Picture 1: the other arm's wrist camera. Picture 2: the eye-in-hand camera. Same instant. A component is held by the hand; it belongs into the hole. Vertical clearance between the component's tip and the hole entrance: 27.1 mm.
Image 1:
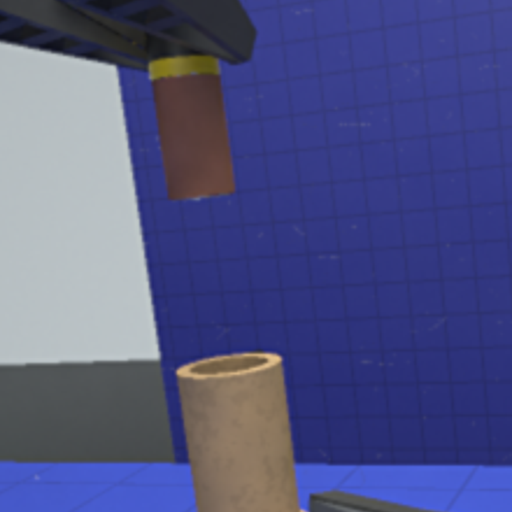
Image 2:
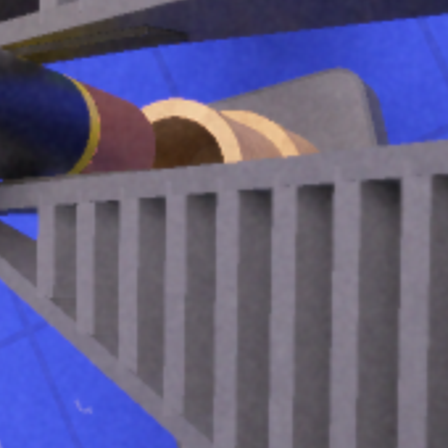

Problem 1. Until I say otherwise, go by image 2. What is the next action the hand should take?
It's lined up and straight, so push it straight in.
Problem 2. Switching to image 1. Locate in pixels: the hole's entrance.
(229, 365)
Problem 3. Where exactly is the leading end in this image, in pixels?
(202, 197)
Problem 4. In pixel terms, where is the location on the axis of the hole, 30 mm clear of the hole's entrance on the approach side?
(204, 178)
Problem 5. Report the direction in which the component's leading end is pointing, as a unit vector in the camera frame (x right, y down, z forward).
[0.10, 0.98, 0.19]
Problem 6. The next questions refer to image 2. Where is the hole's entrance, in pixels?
(172, 169)
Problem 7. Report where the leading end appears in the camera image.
(107, 148)
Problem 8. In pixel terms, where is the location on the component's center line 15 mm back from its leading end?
(57, 133)
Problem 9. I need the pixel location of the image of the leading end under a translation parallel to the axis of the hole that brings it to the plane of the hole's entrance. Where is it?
(179, 169)
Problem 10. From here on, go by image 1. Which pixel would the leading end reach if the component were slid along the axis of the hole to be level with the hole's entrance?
(225, 366)
